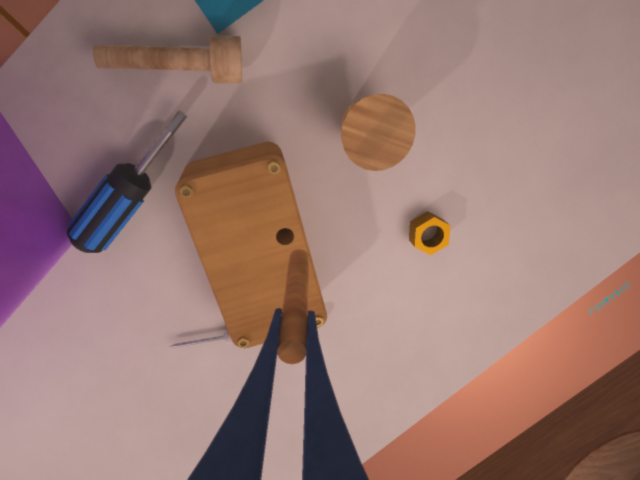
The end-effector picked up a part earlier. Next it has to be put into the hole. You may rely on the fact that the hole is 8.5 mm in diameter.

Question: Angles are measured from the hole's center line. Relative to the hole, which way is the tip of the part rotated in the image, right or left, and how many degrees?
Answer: Right, 7.7 degrees
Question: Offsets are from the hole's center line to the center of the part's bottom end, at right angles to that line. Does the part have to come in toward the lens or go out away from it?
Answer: out
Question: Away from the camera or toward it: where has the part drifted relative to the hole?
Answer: Toward it
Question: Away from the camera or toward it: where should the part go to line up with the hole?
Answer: Away from it
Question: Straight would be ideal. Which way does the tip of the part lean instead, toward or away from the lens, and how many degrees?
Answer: Away from the lens, 1.7°
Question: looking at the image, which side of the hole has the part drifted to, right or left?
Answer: right
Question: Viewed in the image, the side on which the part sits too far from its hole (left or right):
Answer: Right
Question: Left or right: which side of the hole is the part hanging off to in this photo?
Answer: right
